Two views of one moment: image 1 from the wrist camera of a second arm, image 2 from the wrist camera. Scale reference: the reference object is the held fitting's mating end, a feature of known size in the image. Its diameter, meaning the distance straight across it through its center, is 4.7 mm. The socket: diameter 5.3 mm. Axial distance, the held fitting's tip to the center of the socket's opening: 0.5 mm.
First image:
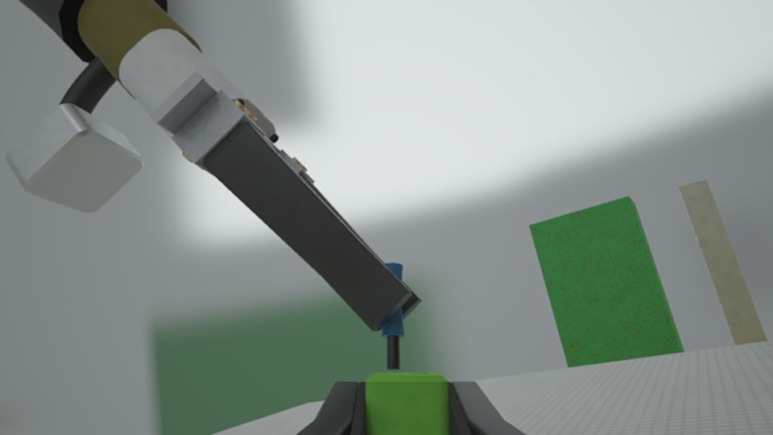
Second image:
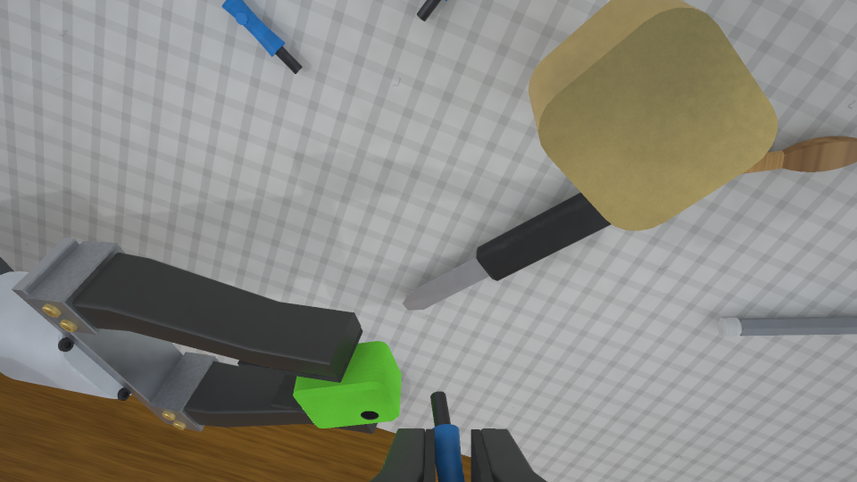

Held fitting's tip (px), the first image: (393, 369)
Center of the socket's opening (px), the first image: (419, 373)
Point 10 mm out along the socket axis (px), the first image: (419, 339)
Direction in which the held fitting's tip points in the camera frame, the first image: [0.01, 0.91, -0.41]
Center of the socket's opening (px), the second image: (369, 415)
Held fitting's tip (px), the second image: (438, 395)
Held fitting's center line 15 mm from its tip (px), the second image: (445, 443)
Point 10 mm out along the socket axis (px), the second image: (366, 446)
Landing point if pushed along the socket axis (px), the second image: (438, 394)
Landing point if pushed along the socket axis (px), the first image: (393, 370)

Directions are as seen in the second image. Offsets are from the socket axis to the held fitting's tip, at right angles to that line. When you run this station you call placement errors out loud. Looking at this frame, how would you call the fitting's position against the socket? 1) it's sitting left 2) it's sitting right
2

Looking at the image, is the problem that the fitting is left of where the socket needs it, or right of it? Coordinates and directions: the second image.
It's right of it.

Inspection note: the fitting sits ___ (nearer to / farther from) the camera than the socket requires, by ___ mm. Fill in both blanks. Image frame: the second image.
Nearer to, 14 mm

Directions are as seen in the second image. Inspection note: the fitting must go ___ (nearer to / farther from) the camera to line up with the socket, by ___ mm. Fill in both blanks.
Farther from, 14 mm

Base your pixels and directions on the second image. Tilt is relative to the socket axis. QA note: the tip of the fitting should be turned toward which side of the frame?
Right

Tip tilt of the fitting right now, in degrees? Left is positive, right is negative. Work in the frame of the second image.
+7°

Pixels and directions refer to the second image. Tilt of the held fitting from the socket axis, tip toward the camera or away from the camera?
Away

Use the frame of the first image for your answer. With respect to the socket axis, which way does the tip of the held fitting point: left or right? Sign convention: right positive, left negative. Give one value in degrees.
1

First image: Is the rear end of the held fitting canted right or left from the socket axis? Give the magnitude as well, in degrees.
1° left

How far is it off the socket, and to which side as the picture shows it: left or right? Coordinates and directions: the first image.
9 mm to the left

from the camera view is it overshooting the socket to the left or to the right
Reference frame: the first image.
to the left
